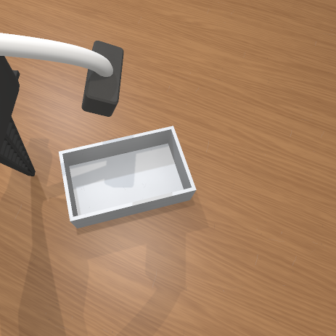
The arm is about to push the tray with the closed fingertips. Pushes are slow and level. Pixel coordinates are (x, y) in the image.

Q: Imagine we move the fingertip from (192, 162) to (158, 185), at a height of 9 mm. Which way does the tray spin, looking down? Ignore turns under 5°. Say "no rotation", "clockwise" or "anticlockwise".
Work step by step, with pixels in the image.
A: In the image, it goes mostly left.
The center of mass is at (126, 178).
The push's line passes below the center of mass.
Pushing left, below the center of mass, turns it clockwise.
Answer: clockwise
